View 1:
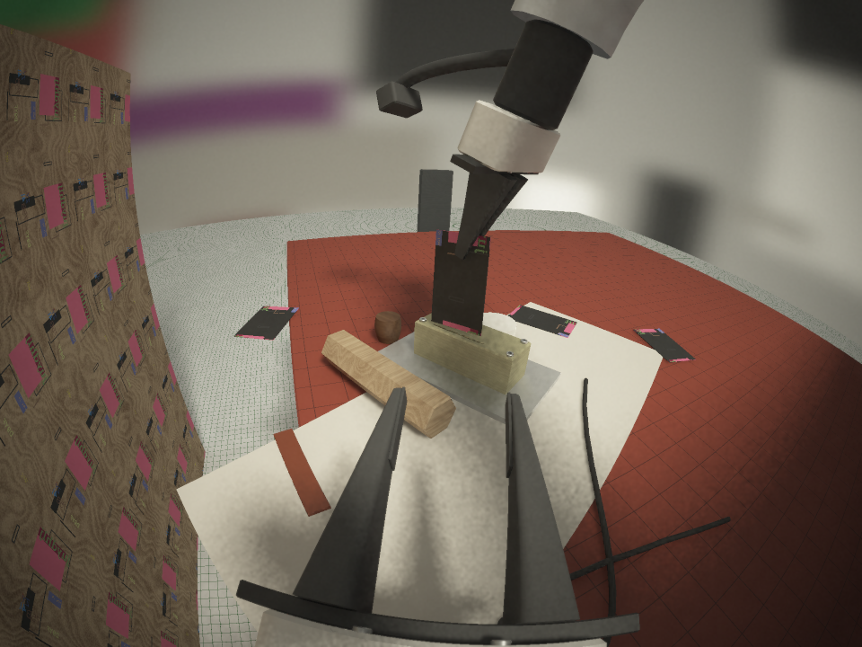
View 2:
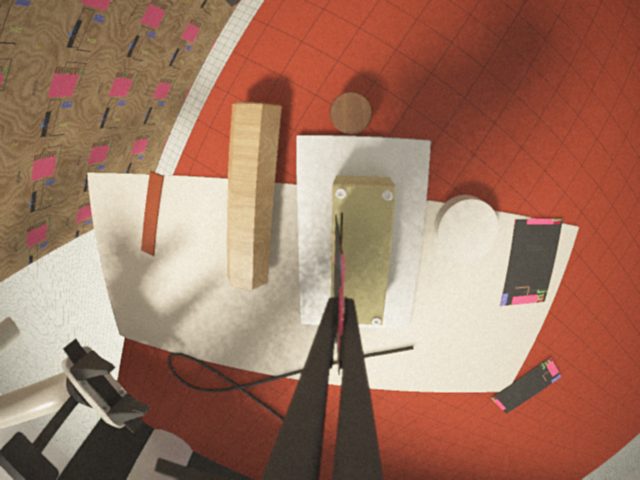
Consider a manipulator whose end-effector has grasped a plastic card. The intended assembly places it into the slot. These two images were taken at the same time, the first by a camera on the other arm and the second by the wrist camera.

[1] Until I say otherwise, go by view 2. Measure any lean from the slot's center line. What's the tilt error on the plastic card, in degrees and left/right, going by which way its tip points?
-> 5° left
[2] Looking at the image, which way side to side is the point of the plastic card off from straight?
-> Left
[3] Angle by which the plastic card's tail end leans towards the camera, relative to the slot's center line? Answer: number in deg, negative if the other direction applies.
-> 5
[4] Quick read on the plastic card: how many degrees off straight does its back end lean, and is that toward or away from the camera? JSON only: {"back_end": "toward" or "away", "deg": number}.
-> {"back_end": "toward", "deg": 5}
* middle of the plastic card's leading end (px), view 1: (455, 328)
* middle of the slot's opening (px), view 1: (457, 333)
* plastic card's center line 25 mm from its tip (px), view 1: (457, 301)
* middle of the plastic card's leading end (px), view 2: (334, 254)
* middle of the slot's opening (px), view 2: (340, 251)
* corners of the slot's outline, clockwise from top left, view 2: (340, 214), (342, 214), (340, 286), (338, 285)
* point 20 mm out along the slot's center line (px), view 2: (339, 264)
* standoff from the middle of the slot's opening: 7 mm
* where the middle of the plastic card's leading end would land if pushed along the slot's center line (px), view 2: (335, 250)
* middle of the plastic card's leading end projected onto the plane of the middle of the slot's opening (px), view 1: (454, 334)
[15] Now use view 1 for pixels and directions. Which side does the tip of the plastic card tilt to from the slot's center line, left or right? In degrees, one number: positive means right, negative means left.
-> 1
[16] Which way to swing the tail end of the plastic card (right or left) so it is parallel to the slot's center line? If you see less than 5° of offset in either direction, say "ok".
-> ok
